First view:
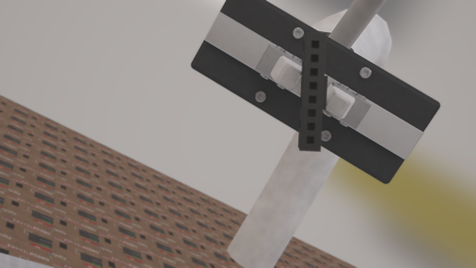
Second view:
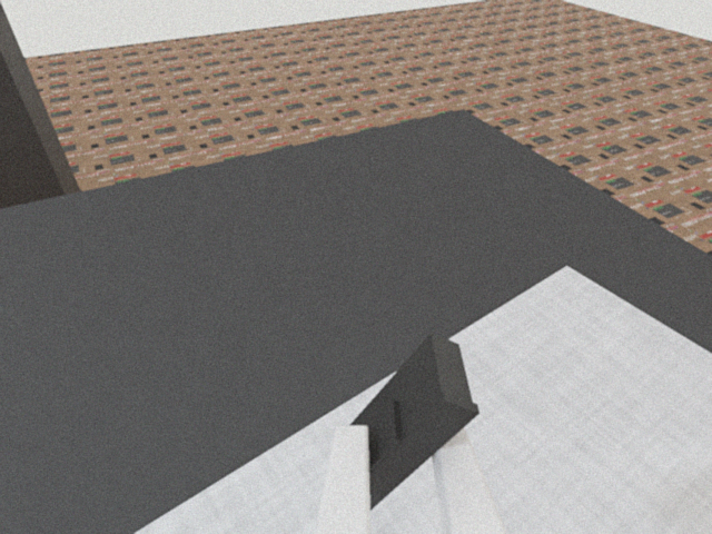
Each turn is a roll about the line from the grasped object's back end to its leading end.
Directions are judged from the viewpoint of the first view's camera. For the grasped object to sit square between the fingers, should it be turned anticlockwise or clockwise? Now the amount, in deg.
29° clockwise
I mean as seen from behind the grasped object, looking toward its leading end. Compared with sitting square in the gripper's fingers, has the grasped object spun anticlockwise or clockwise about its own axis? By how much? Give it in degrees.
29° clockwise
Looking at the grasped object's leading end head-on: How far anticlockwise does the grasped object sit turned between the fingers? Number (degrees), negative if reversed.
29
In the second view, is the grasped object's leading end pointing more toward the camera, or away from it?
Away
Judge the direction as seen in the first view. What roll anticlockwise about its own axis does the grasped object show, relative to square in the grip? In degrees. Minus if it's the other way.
29
